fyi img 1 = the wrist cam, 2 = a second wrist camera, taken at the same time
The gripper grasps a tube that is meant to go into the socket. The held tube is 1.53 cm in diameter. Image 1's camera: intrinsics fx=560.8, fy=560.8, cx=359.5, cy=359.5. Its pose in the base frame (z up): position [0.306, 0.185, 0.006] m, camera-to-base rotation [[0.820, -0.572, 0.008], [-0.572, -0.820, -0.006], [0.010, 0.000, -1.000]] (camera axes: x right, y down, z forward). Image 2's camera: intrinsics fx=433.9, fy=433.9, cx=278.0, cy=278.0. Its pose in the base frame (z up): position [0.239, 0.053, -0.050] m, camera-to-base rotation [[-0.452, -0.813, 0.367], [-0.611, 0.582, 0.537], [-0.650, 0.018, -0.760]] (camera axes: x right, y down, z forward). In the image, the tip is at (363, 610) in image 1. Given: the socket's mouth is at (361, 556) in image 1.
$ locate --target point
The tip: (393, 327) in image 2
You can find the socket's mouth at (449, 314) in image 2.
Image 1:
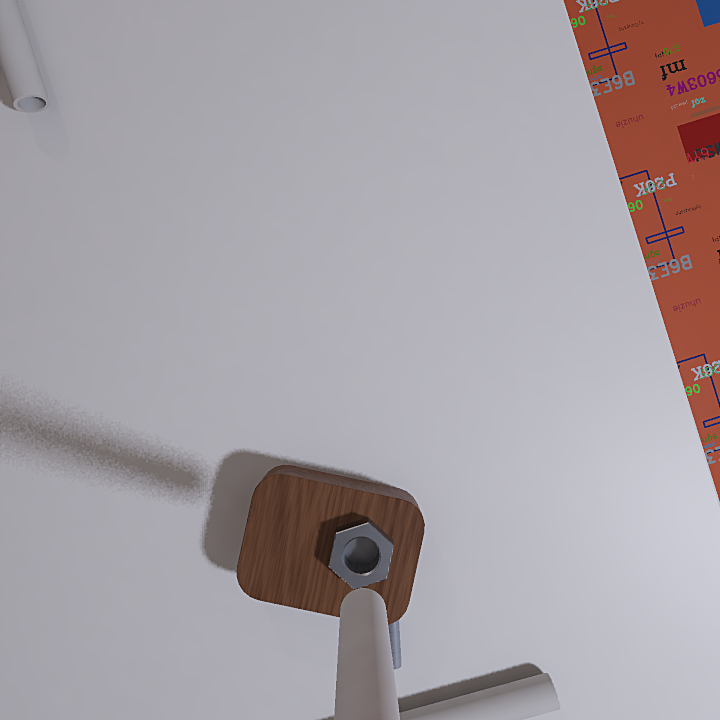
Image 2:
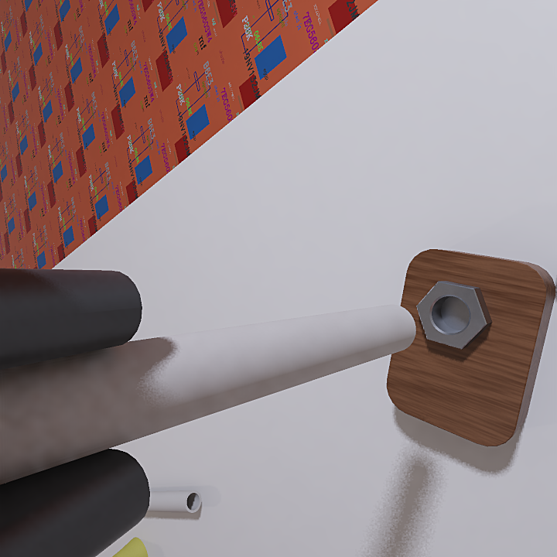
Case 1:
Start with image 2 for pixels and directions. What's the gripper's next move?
It's lined up and straight, so slide it straight in.
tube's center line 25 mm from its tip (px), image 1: (364, 649)
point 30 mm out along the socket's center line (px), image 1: (362, 584)
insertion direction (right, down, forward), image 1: [-0.01, 0.00, 1.00]
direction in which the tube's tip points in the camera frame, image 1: [-0.01, 0.00, 1.00]
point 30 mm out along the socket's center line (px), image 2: (420, 321)
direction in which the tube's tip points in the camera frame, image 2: [0.65, -0.02, 0.76]
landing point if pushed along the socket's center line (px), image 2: (449, 314)
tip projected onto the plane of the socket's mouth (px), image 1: (361, 556)
